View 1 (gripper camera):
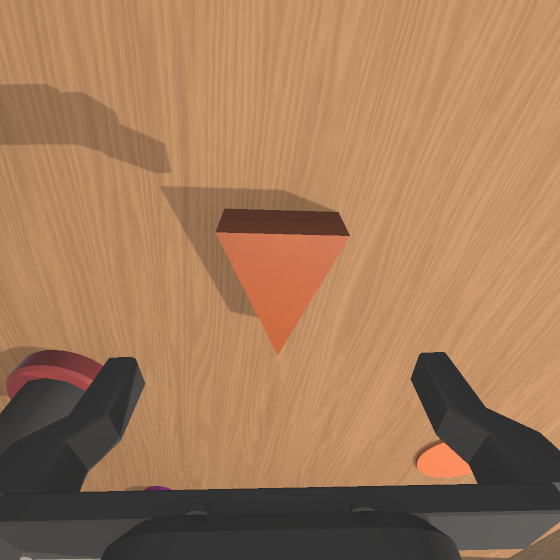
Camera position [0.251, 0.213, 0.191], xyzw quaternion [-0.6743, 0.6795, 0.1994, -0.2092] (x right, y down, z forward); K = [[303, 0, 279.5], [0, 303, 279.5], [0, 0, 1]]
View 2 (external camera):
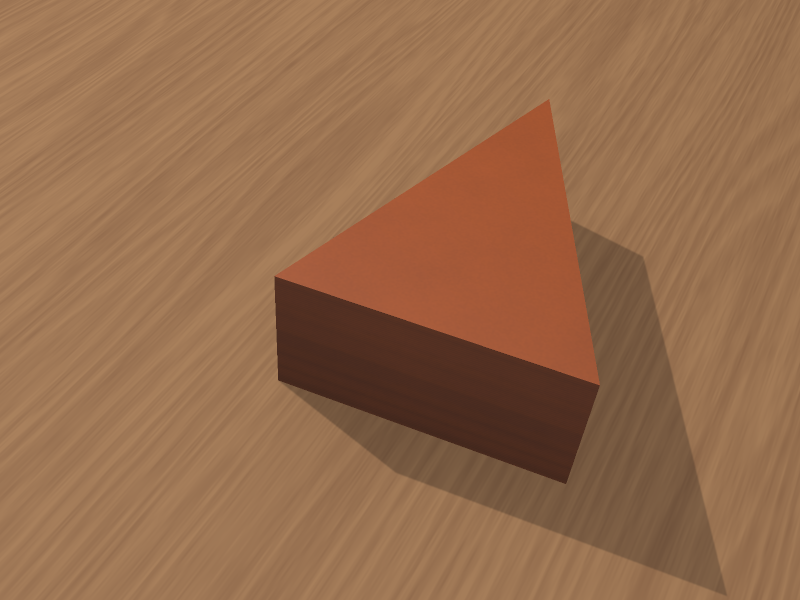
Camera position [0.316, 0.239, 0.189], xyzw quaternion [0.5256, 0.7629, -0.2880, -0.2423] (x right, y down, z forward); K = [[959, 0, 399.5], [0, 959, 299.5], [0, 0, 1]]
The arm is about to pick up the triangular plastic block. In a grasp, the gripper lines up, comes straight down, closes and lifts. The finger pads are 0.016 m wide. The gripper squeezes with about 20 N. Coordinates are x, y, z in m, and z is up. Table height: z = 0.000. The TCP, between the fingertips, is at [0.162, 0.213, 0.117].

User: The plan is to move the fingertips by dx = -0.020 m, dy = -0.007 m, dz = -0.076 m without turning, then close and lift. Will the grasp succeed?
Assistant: No.

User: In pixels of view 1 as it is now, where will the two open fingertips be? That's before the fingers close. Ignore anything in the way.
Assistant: [206, 293] and [369, 290]

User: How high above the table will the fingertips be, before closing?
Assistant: 0.041 m
